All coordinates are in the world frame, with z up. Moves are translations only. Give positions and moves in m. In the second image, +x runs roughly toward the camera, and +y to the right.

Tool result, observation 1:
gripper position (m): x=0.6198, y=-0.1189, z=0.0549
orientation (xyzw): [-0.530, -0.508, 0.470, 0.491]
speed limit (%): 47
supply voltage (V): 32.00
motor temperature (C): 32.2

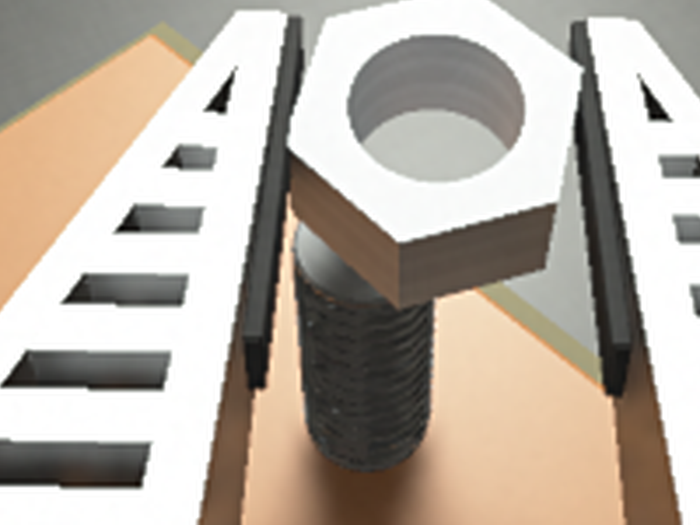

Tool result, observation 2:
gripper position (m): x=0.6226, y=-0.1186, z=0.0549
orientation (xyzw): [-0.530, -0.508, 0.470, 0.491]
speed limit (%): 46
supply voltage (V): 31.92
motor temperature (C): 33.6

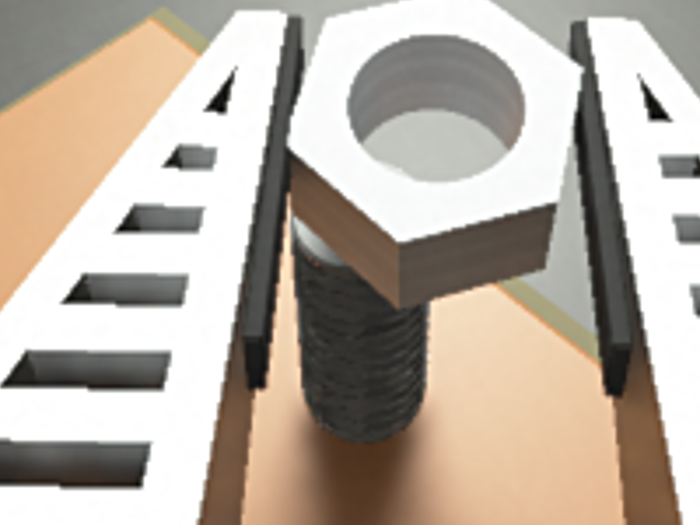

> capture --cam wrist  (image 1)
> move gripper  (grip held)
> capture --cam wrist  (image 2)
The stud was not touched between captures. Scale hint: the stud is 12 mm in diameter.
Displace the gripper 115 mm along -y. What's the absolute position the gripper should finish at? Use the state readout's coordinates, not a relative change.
x=0.6226, y=-0.2336, z=0.0549
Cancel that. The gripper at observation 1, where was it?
x=0.6198, y=-0.1189, z=0.0549
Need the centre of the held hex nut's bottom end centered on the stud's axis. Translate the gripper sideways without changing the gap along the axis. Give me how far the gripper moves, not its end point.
x=-0.0024, y=-0.0056, z=0.0000
